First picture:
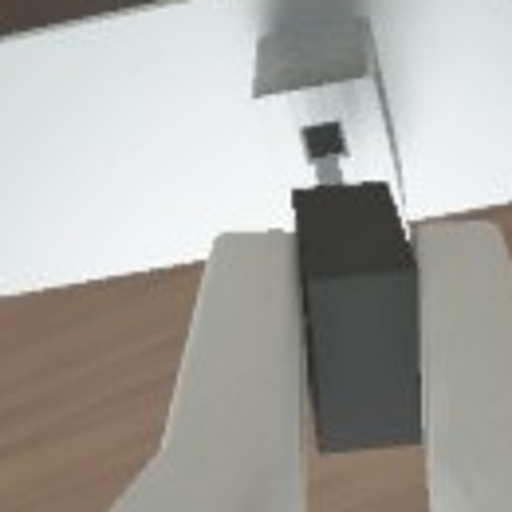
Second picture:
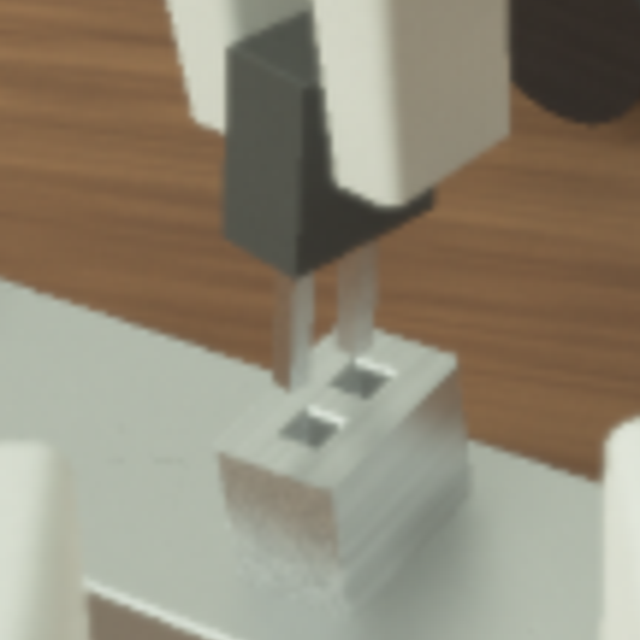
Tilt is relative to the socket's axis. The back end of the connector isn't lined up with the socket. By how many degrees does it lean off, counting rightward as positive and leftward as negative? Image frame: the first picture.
+5°
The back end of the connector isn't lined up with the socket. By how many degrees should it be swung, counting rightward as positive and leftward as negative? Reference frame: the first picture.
-5°
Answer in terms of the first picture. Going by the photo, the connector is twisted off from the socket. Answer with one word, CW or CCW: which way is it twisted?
CW
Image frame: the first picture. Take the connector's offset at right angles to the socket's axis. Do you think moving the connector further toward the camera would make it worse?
No
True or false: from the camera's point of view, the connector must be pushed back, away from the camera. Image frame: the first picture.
False
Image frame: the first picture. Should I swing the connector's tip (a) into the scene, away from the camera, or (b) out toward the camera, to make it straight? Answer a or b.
b
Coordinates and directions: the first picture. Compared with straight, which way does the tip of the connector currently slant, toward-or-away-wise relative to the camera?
Away from the camera
